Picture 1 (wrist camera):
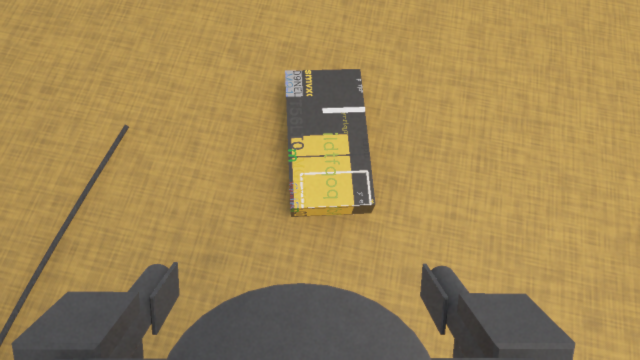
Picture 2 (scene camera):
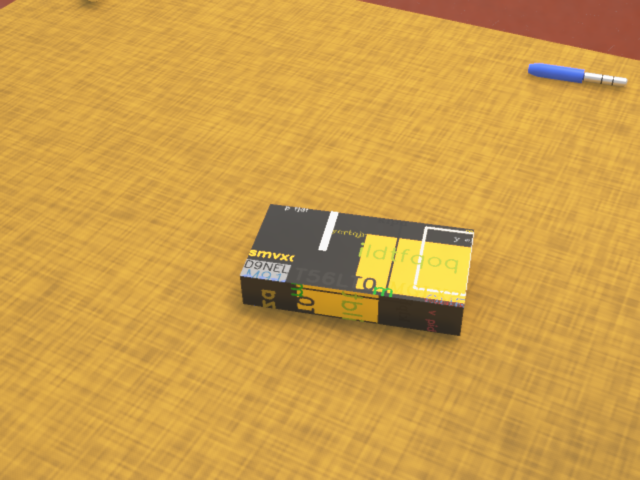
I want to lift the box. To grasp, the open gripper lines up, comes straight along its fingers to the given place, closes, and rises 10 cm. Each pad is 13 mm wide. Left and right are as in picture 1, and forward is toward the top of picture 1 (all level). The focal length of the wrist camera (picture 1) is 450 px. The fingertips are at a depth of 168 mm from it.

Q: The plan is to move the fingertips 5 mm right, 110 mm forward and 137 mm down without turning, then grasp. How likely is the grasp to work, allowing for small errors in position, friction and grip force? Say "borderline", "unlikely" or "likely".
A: borderline

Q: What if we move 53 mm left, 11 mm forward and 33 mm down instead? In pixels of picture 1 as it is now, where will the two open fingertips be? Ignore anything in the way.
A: [78, 264] and [282, 265]

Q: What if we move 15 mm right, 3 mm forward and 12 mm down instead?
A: [225, 277] and [449, 278]

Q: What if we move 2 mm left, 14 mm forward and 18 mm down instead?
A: [189, 252] and [403, 253]

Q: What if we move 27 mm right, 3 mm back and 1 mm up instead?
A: [251, 287] and [493, 288]
